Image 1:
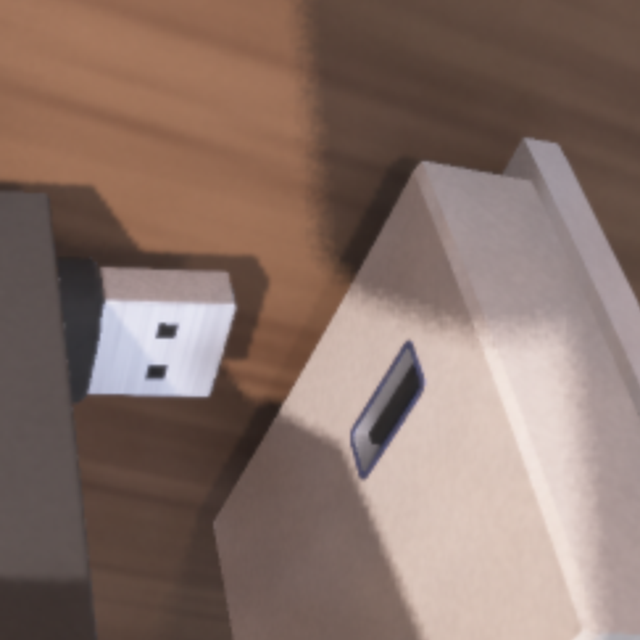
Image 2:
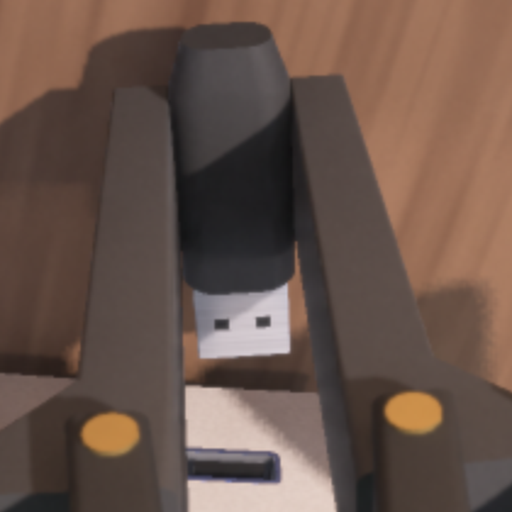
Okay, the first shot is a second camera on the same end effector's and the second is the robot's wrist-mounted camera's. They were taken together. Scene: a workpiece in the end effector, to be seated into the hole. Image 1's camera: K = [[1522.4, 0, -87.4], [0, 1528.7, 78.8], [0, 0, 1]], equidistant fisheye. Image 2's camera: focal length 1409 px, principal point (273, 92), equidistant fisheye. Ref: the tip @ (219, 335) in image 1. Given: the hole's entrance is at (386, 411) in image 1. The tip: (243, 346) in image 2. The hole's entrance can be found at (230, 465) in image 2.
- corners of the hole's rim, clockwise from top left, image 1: (408, 345), (421, 385), (363, 474), (352, 435)
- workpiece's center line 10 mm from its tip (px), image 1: (111, 332)
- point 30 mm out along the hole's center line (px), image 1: (75, 371)
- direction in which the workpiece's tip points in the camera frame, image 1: [1.00, 0.05, 0.04]
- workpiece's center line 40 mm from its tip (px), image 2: (228, 79)
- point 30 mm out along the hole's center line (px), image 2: (257, 291)
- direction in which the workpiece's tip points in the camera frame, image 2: [0.03, 0.87, 0.48]
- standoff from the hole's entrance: 0.0156 m
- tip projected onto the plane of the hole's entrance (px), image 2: (230, 432)
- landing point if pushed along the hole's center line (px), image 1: (371, 356)
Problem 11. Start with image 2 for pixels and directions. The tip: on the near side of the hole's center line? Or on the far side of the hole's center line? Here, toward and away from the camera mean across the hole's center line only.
far side
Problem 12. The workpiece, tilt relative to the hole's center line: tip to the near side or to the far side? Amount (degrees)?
far side, 1°
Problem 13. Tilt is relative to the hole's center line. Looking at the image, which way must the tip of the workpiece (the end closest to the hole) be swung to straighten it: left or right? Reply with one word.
left
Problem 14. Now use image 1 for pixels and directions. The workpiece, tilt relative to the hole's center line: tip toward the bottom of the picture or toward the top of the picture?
up
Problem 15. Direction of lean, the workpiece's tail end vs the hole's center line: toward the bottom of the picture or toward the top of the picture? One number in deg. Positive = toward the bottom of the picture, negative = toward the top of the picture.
6
